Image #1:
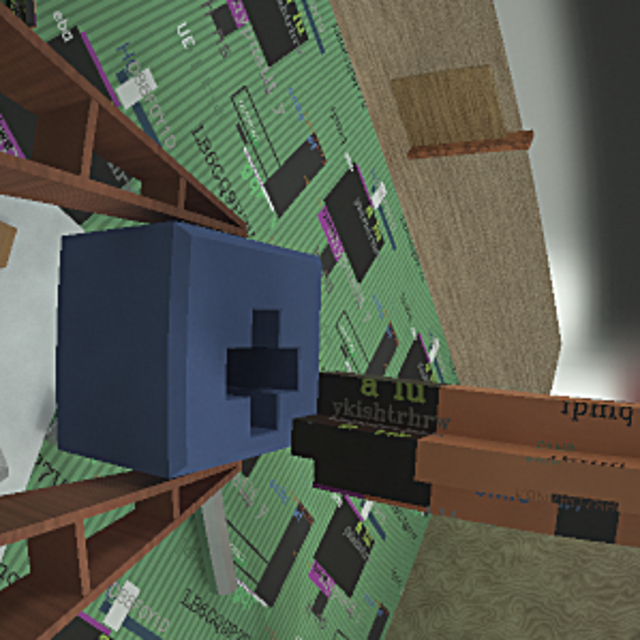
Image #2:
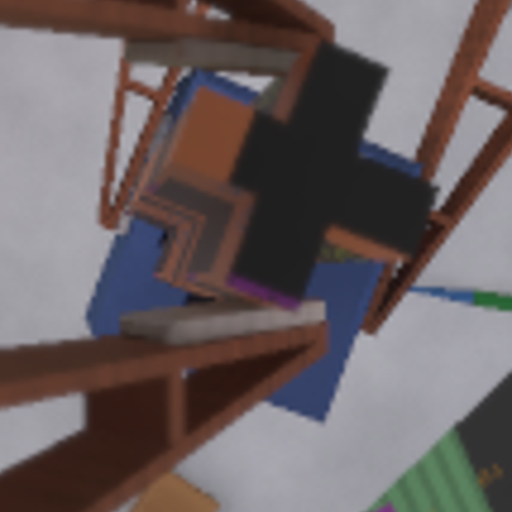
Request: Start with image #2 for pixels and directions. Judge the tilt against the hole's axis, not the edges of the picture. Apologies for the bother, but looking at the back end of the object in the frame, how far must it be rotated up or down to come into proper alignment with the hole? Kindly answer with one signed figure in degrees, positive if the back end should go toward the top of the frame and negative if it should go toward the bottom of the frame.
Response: -4°
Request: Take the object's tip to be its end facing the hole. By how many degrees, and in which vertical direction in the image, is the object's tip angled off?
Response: 4° down
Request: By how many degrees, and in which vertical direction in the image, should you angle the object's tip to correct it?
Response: 4° up
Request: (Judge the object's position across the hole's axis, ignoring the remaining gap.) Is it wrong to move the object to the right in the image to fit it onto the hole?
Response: No
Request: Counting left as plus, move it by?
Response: -8 mm
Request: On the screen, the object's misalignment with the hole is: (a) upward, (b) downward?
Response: (a) upward
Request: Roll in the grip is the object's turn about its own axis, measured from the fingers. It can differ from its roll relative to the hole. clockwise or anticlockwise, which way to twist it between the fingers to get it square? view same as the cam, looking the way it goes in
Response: anticlockwise
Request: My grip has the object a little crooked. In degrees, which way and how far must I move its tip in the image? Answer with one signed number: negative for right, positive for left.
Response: 2°
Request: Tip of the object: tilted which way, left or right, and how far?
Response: 2° to the right
